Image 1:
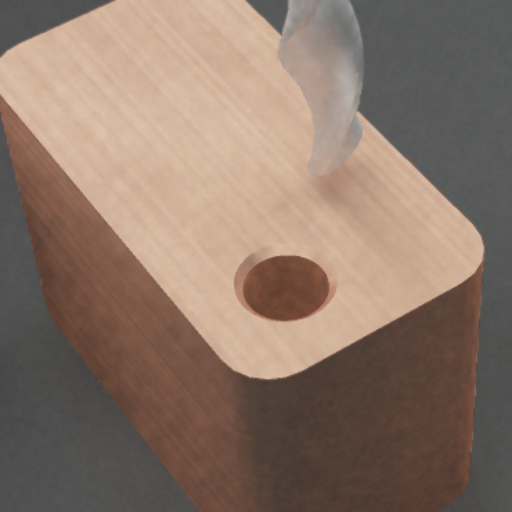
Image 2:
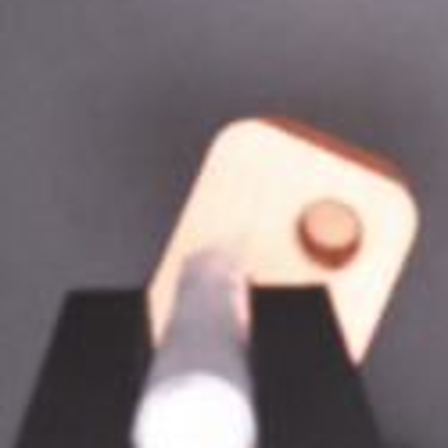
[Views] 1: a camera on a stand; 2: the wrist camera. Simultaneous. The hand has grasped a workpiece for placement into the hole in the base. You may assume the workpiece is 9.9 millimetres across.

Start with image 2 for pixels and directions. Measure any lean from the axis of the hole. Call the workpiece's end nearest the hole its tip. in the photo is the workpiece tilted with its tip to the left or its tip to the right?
left
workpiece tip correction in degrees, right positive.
9
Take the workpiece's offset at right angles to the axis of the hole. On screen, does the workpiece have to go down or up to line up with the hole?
Up
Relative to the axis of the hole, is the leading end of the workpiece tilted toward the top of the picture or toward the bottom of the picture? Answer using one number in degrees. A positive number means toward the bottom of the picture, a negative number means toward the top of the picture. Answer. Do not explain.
0
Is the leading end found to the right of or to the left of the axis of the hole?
Left
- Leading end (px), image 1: (335, 148)
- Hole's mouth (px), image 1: (285, 281)
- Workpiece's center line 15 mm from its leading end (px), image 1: (322, 69)
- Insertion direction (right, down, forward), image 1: [0.03, 0.62, 0.79]
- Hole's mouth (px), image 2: (328, 234)
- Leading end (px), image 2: (210, 264)
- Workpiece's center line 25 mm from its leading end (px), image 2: (207, 294)
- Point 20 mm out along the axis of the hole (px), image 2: (321, 254)
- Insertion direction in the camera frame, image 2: [0.18, 0.09, 0.98]
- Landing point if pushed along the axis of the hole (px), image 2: (213, 261)
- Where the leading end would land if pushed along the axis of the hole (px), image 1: (336, 165)
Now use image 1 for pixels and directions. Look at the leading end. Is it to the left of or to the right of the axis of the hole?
Right
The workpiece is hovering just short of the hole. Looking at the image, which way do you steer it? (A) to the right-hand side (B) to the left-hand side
B
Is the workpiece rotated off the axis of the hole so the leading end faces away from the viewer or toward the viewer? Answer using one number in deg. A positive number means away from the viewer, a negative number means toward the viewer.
7
